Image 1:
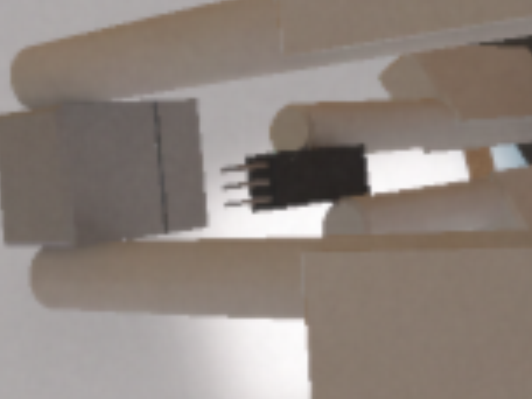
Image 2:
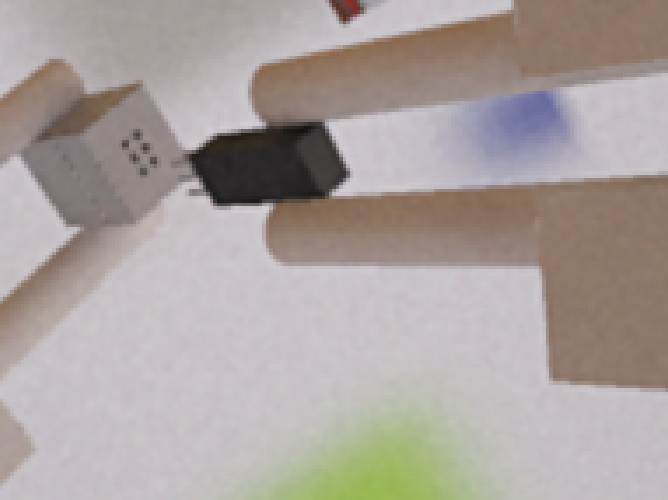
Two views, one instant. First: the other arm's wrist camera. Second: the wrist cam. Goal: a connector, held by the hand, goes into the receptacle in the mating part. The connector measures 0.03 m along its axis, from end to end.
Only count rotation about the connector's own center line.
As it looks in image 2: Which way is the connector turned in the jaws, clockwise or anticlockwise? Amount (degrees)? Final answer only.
Anticlockwise, 28°
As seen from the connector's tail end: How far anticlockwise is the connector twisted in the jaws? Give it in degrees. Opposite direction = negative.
28
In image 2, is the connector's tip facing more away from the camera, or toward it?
Away
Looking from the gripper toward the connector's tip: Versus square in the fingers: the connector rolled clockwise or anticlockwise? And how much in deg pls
Anticlockwise, 28°
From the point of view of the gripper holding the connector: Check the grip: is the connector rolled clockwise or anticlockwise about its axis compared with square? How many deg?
Anticlockwise, 28°
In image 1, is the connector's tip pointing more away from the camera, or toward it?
Toward
